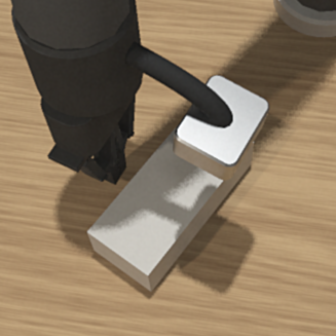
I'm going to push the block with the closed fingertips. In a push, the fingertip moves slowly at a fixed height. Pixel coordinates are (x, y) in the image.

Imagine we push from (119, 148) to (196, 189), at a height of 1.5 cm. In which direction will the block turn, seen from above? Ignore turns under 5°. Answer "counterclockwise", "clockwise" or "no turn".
clockwise
